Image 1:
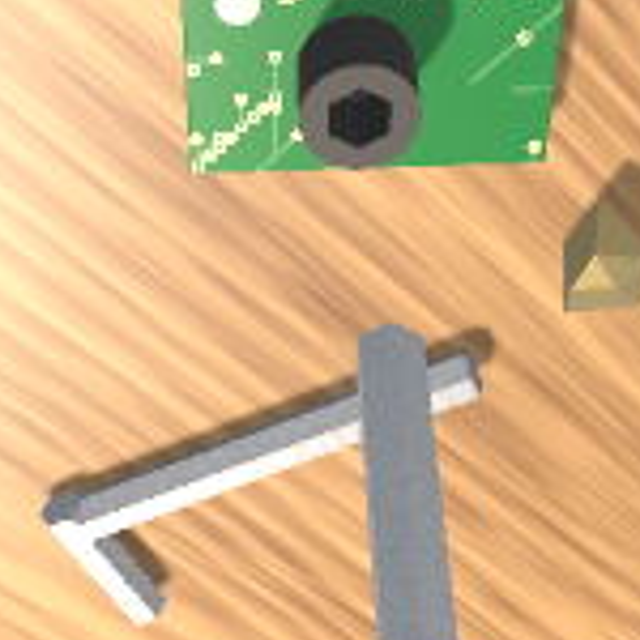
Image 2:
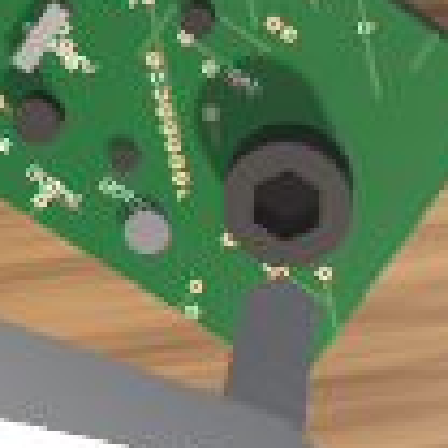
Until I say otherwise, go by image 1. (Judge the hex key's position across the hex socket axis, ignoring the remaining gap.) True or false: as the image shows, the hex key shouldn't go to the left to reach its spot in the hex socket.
False
